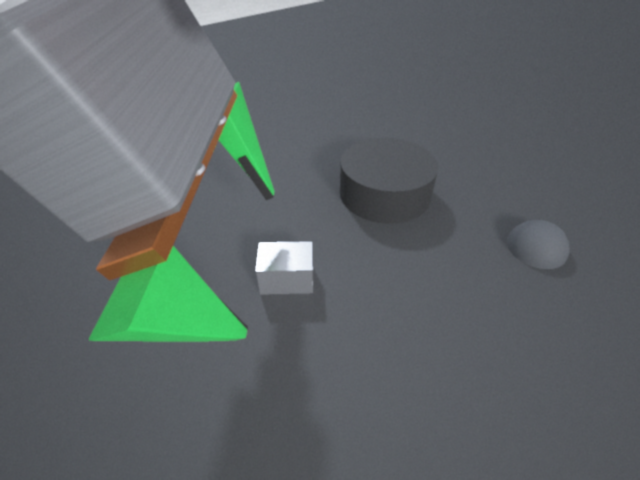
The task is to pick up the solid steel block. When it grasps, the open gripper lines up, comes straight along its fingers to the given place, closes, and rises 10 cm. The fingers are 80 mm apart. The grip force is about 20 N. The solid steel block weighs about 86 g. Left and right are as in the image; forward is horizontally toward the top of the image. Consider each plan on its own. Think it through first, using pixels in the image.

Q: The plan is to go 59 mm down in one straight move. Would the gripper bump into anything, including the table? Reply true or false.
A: Path of the gripper's tip: (258, 253) to (270, 326)
Height above the table: 40 mm to -19 mm
After 40 mm, a finger hits the table at (251, 380).
Answer: true

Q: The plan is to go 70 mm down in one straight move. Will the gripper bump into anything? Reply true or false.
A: Path of the gripper's tip: (258, 253) to (272, 337)
Height above the table: 40 mm to -30 mm
After 40 mm, a finger hits the table at (251, 380).
Answer: true

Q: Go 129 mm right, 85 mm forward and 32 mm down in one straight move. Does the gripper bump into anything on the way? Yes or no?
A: Path of the gripper's tip: (258, 253) to (472, 195)
Height above the table: 40 mm to 8 mm
After 66 mm, a finger hits the cylinder at (360, 180).
Answer: Yes

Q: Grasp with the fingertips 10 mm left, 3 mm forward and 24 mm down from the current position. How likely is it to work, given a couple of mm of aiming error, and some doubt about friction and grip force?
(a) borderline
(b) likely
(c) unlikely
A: Open fingertips: (227, 353) and (256, 229)
Their height above the table: 16 mm
Way in: clear.
Between the pads: nothing. They close 2 mm to the side of it.
Answer: c

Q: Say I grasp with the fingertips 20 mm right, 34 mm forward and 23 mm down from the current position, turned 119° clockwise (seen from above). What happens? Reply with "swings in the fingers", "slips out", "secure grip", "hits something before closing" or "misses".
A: Open fingertips: (249, 214) and (370, 264)
Their height above the table: 17 mm
Way in: clear.
Between the pads: nothing. They close 1 mm to the side of it.
Answer: misses
